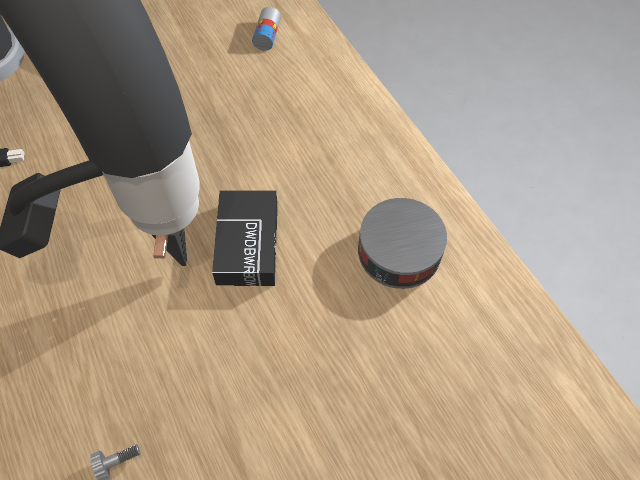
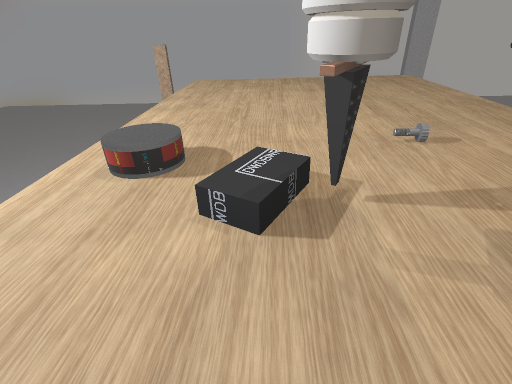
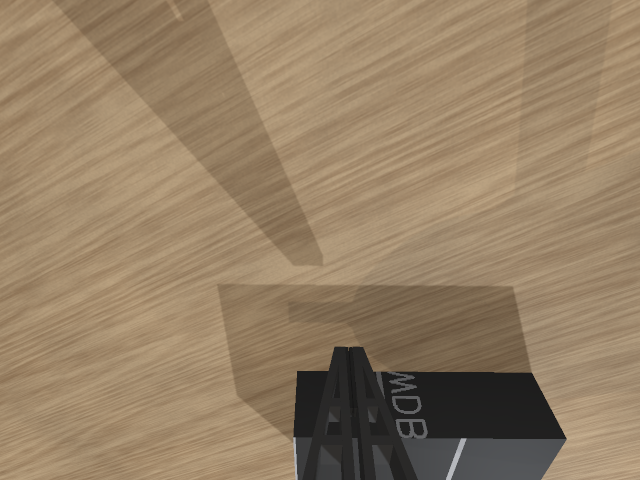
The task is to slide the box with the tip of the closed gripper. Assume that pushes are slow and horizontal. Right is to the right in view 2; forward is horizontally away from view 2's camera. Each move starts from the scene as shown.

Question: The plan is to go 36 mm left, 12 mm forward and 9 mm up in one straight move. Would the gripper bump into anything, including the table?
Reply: Yes

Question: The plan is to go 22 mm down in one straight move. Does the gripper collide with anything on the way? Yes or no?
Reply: Yes

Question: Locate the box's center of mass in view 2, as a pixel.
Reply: [258, 183]

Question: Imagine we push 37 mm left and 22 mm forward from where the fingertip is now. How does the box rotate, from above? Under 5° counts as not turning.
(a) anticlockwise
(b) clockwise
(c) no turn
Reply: a

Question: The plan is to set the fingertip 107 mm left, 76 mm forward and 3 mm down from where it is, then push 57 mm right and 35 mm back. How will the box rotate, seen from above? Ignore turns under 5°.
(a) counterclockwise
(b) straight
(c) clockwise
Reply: c

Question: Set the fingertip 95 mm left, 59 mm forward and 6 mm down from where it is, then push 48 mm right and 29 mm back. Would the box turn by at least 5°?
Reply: Yes

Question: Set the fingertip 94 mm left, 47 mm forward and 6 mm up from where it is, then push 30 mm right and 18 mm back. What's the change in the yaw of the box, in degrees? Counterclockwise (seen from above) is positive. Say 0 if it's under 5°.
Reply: -14

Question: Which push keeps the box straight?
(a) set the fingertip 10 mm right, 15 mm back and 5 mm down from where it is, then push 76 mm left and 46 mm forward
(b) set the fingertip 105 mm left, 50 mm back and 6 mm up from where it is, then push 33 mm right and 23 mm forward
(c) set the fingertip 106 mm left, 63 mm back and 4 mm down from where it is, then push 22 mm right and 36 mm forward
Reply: (c)

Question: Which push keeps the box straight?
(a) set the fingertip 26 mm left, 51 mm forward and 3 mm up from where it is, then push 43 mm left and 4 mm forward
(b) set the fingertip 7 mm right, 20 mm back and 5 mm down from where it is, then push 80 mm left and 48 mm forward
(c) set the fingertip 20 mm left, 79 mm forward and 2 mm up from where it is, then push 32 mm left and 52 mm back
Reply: (c)
